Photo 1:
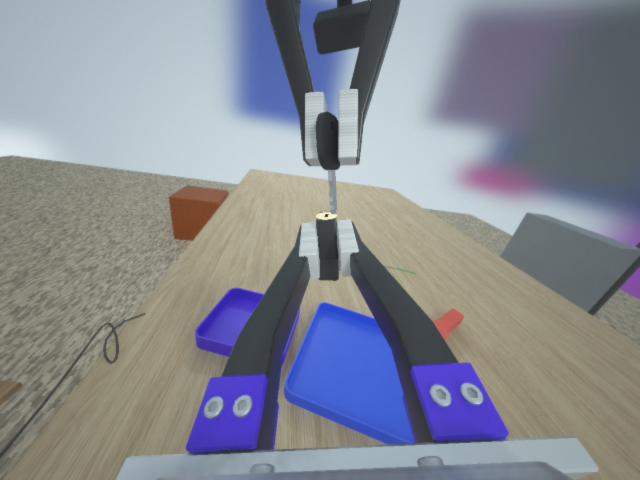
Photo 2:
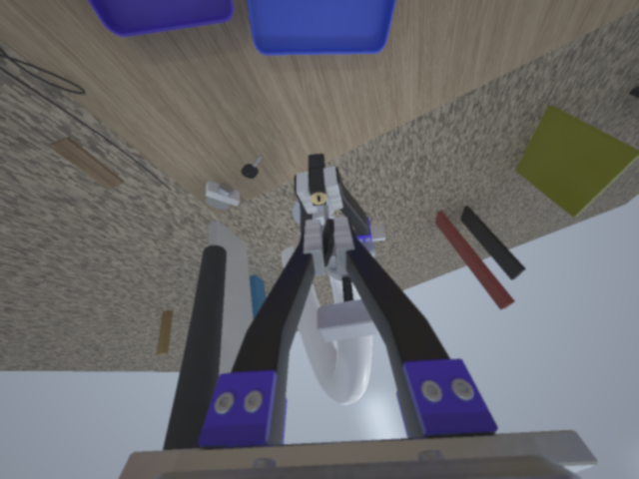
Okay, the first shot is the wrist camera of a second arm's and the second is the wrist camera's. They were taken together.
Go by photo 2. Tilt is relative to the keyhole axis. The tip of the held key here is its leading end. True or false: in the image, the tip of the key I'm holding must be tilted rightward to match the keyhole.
False

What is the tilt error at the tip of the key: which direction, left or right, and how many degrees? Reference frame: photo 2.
Right, 2°

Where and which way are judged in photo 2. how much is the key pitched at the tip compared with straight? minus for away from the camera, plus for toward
-11°

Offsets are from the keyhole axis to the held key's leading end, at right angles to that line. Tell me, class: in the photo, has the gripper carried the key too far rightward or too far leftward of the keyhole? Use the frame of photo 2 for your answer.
It has carried it too far rightward.

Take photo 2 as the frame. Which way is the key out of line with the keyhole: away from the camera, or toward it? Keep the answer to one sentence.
It is out of line away from the camera.

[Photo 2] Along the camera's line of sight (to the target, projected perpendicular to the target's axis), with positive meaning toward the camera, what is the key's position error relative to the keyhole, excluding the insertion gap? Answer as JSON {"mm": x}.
{"mm": -5.2}
